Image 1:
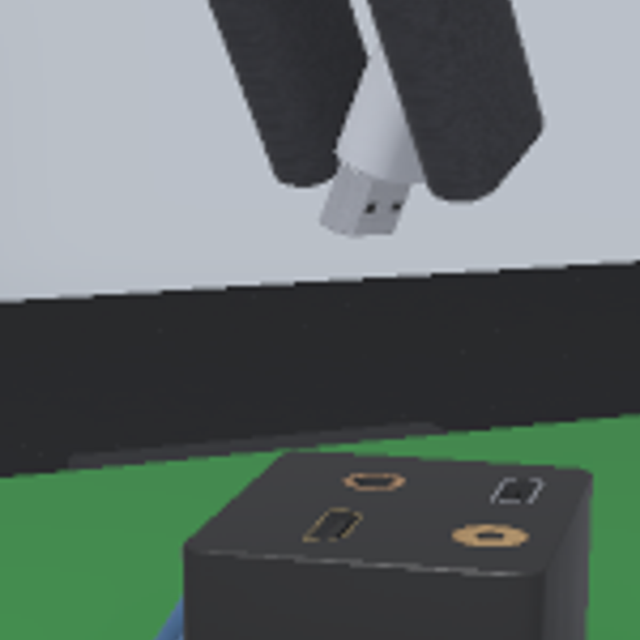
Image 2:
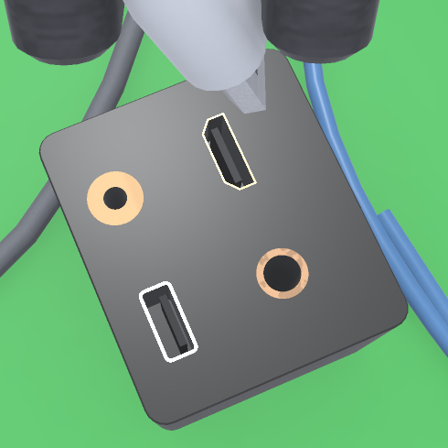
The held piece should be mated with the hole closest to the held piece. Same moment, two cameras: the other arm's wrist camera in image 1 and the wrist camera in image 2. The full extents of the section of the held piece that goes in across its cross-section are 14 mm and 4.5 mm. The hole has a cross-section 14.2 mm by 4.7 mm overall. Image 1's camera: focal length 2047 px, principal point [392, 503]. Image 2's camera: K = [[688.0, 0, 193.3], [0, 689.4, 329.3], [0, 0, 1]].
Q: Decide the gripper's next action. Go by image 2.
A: Tilt the held piece's back end 21 degrees right and 7 degrees to the far side, pivoting on its tip. Twist it 23 degrees counterclockwise, as seen from its back end. Move the held piece 1.3 mm left and 6.1 mm to the far side. Then guide it straight in.
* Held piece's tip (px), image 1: [360, 228]
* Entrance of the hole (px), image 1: [335, 525]
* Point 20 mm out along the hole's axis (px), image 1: [336, 384]
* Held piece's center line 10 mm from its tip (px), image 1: [385, 161]
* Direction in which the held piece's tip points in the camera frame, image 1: [-0.35, 0.85, 0.39]
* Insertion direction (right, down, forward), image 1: [-0.01, 0.96, 0.27]
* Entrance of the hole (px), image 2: [226, 153]
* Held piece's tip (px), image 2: [246, 58]
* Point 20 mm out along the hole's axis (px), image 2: [232, 97]
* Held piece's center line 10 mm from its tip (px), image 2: [219, 16]
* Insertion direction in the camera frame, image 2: [0.00, 0.17, 0.98]
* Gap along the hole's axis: 40.7 mm
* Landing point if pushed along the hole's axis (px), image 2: [230, 185]
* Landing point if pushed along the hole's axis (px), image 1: [358, 515]
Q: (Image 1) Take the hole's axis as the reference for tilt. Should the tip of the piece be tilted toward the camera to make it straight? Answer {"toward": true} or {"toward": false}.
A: {"toward": true}
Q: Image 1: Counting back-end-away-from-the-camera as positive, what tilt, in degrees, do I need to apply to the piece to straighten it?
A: 10 degrees
